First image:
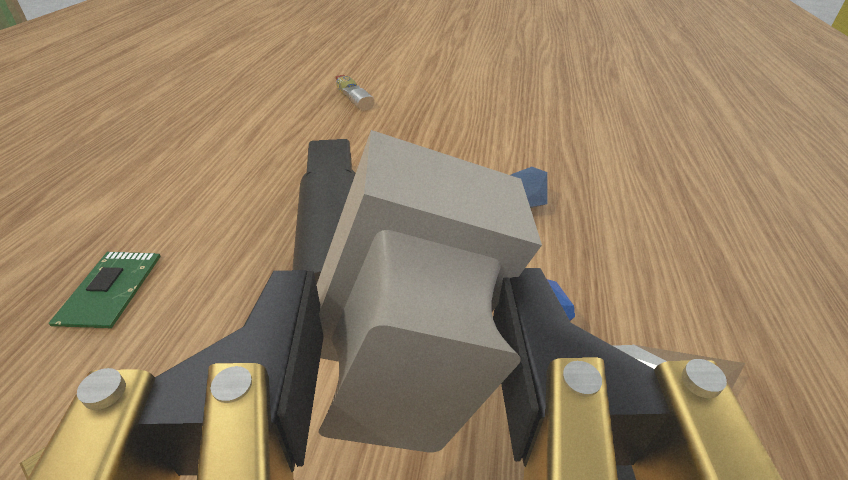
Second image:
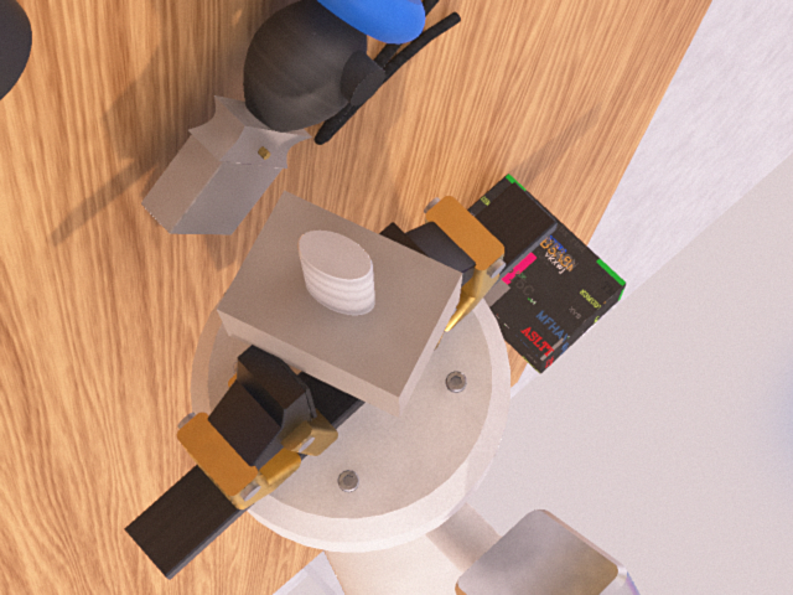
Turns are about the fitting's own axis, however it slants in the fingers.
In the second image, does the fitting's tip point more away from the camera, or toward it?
Toward
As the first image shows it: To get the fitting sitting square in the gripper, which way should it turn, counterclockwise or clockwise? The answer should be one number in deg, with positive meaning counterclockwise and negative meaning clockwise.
20
